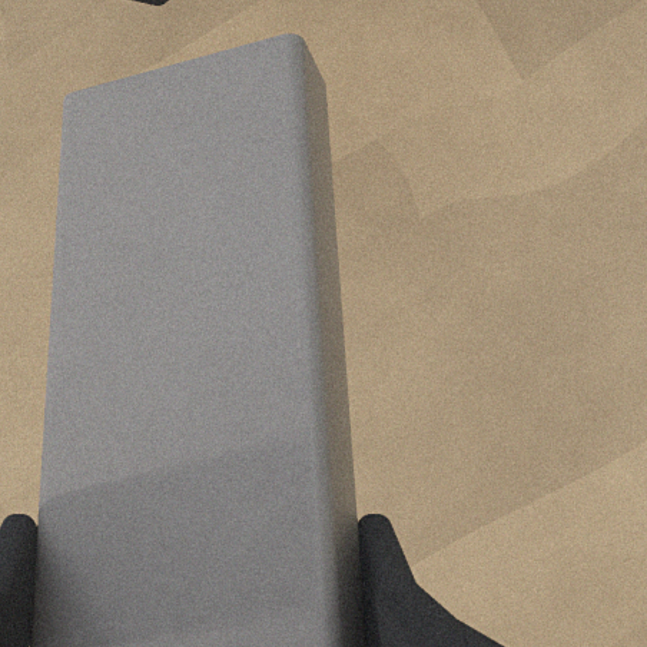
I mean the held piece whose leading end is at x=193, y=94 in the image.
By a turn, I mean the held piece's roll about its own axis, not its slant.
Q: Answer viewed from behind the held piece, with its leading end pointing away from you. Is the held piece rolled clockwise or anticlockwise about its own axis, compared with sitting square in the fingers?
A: Anticlockwise
